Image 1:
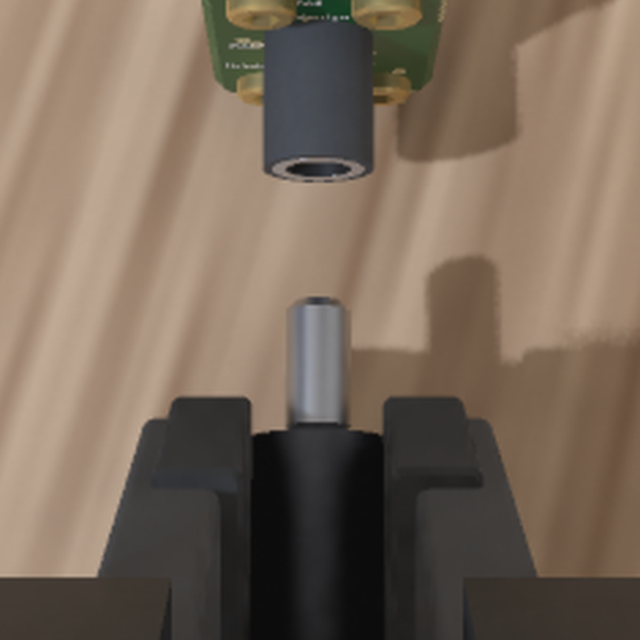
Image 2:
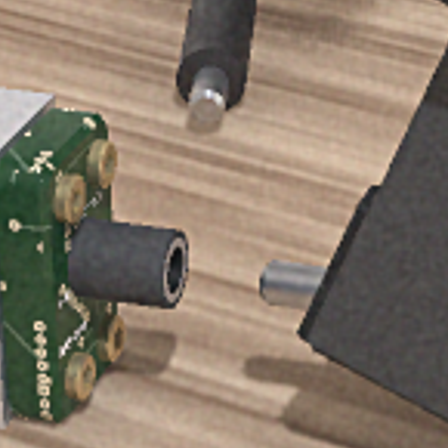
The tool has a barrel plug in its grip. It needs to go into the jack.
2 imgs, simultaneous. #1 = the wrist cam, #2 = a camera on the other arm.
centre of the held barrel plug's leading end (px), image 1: (318, 300)
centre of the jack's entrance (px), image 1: (318, 169)
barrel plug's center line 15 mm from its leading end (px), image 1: (317, 487)
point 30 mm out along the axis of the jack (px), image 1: (318, 534)
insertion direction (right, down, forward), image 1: [0.00, -0.92, 0.39]
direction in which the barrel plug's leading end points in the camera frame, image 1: [0.00, -0.92, 0.39]
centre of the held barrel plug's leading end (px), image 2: (264, 281)
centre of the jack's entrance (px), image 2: (175, 269)
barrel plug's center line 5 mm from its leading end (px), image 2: (303, 286)
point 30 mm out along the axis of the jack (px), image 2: (413, 302)
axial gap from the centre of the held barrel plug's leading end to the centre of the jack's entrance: 11.3 mm
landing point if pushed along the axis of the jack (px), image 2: (175, 269)
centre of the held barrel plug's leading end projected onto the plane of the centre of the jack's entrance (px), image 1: (318, 168)
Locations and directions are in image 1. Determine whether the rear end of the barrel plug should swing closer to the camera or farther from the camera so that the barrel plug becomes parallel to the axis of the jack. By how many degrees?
0 degrees
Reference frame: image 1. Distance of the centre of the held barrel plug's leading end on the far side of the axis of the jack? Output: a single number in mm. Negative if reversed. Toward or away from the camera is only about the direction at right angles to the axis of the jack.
-0.1
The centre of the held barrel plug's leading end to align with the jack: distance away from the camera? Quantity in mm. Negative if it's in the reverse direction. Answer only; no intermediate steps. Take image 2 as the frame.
0.0
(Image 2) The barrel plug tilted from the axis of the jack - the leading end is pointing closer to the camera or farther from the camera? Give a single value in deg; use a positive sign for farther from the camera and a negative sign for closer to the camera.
0
